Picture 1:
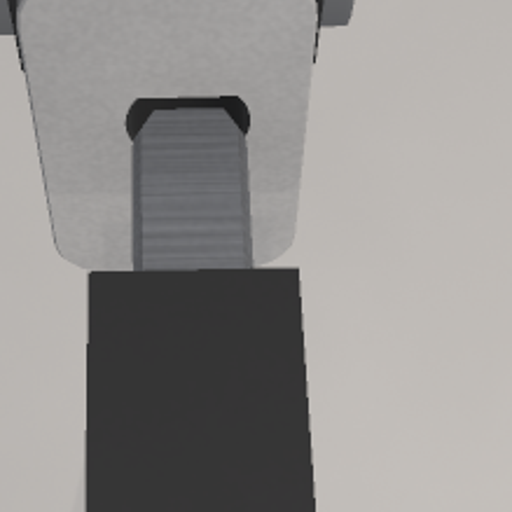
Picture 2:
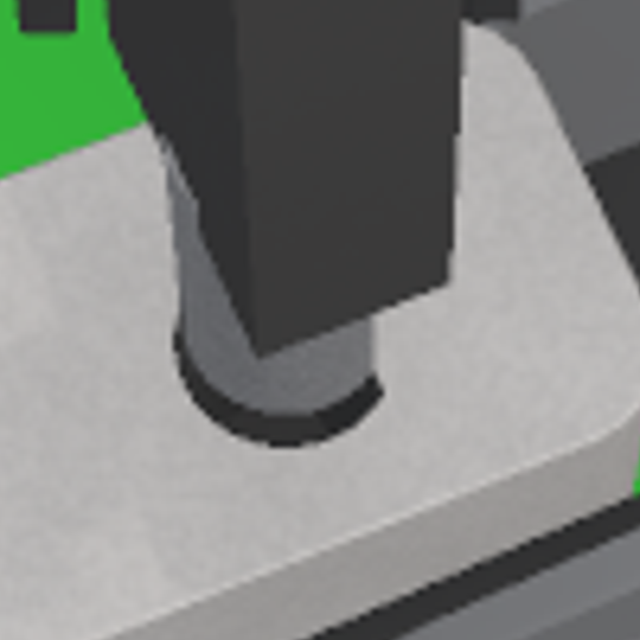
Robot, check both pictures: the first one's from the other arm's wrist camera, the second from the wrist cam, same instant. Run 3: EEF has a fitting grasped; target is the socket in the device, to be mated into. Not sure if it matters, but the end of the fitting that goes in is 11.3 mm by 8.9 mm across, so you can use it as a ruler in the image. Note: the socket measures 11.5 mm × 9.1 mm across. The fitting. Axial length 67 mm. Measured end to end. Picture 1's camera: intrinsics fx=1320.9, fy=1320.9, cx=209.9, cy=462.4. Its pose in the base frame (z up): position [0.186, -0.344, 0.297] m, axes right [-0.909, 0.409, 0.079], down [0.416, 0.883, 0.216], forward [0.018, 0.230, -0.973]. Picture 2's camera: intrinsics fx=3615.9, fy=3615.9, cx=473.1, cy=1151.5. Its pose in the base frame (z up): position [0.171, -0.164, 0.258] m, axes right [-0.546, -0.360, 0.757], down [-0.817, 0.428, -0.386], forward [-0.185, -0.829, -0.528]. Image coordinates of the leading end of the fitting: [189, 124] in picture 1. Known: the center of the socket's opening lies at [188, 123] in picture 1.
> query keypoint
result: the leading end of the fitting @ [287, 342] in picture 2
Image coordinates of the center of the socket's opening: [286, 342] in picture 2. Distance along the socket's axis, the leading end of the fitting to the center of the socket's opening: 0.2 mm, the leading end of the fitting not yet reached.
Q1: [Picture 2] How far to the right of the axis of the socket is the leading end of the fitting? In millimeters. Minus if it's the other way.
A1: 0.0
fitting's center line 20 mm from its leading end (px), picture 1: [193, 295]
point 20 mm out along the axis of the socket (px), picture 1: [195, 293]
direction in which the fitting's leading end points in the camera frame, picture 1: [-0.03, -0.90, 0.44]
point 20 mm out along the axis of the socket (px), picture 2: [280, 171]
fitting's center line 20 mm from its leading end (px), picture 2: [279, 167]
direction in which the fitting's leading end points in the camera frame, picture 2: [-0.03, 0.22, 0.98]
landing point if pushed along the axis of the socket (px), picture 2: [287, 343]
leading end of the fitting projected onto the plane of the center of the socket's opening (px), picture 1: [189, 123]
